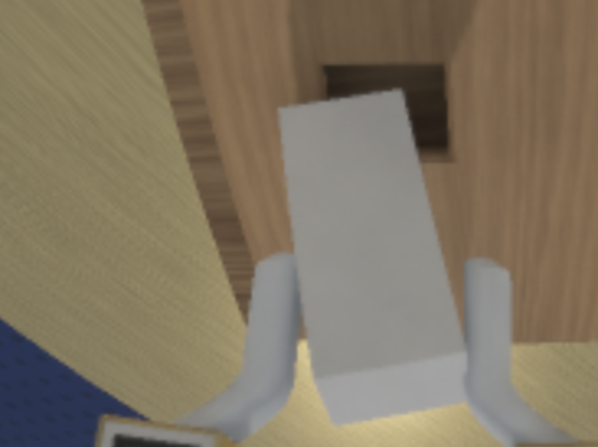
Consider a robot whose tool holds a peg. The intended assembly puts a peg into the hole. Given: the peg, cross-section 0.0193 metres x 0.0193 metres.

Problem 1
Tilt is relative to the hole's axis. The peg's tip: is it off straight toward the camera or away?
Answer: Toward, by 8°.

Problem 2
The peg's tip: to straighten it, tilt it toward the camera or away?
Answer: Away, by 8°.

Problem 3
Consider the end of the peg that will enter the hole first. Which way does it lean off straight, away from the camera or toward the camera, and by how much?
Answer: Toward the camera, 8°

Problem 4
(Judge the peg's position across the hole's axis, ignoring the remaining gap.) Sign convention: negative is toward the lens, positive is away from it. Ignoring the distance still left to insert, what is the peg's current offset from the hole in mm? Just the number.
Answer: 2.4

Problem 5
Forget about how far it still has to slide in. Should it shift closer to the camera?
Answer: Yes

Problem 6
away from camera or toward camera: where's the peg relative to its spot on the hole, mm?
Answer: away from camera, 2.4 mm

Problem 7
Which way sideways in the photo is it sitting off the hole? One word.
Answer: left

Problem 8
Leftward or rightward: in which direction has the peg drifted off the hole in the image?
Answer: Leftward

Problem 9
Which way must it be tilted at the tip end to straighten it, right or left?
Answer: right
